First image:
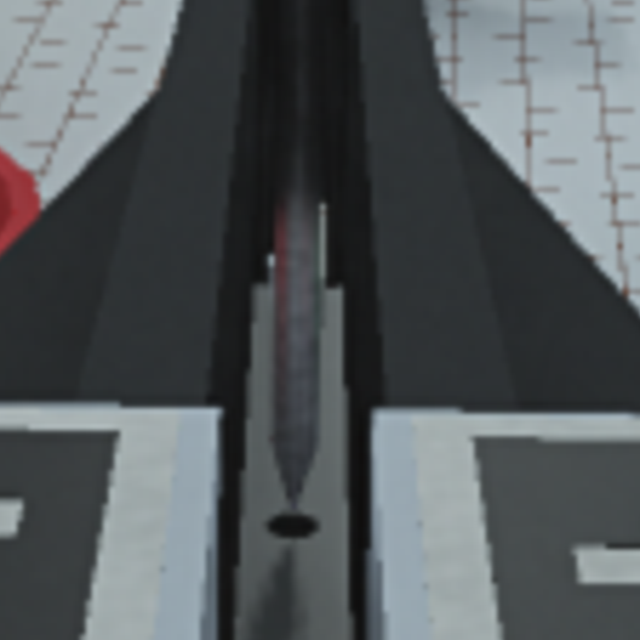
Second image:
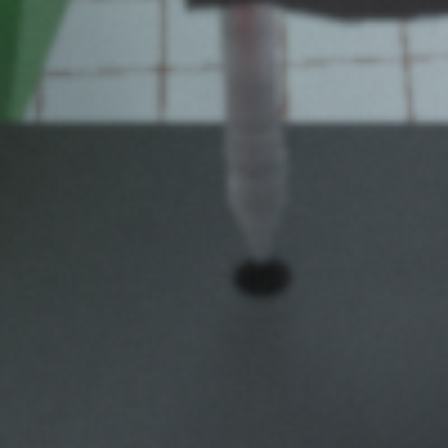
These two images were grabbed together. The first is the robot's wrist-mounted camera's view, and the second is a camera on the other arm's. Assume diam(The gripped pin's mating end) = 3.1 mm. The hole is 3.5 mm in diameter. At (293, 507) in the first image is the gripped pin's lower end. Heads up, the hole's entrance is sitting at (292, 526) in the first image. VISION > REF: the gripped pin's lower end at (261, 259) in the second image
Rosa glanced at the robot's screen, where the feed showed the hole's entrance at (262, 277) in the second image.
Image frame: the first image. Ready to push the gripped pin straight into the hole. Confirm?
Yes. It's lined up and straight, so push it straight in.
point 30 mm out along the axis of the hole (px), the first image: (299, 83)
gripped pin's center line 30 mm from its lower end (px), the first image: (301, 62)
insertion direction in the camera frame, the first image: [-0.01, 0.96, 0.28]
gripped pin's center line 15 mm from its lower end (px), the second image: (249, 48)
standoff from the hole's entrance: 0.0014 m
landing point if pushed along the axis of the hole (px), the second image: (262, 277)
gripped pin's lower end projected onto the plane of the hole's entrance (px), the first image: (292, 526)
